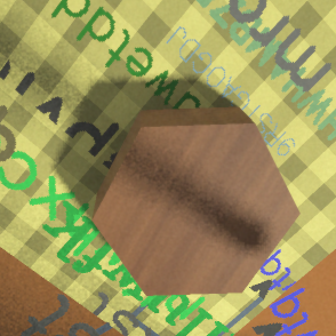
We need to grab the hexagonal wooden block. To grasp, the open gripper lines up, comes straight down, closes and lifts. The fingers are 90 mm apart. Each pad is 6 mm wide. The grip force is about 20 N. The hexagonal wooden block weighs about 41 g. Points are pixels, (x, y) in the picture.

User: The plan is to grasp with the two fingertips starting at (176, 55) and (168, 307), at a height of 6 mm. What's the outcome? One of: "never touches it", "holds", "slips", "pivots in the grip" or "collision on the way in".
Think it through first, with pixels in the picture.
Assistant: Way in: clear.
The fingers overlap it by 19 mm from their tips.
Width at the pads: 56 mm
Once gripped, the pads press on it head-on.
Weight: about 41 g
Center of mass: (191, 202), 6 mm horizontally from the middle of where it's gripped
The pads can hold that.
Answer: holds
